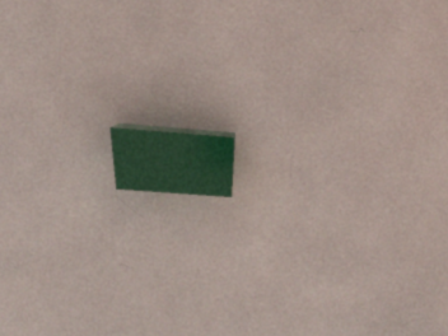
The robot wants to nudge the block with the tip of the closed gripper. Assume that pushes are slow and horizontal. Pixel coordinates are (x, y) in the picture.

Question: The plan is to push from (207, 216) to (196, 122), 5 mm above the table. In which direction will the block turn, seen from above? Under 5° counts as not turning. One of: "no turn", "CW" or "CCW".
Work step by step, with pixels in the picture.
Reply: In the picture, it goes mostly up.
The center of mass is at (176, 160).
The push's line passes right of the center of mass.
Pushing up, right of the center of mass, turns it counterclockwise.
Answer: CCW
